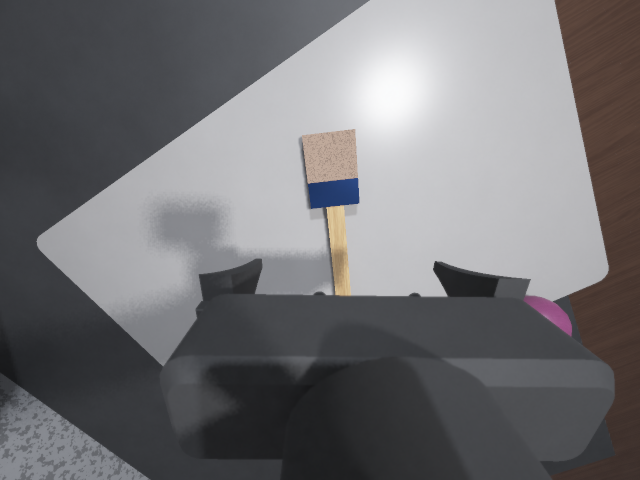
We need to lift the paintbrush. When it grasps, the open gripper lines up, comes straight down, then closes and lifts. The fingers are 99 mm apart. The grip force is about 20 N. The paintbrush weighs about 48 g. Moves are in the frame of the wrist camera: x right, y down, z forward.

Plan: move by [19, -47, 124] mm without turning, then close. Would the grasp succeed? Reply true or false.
true

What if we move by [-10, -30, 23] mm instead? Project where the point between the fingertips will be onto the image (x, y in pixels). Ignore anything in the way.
[329, 216]

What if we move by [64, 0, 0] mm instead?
[458, 264]

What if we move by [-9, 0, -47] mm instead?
[337, 275]
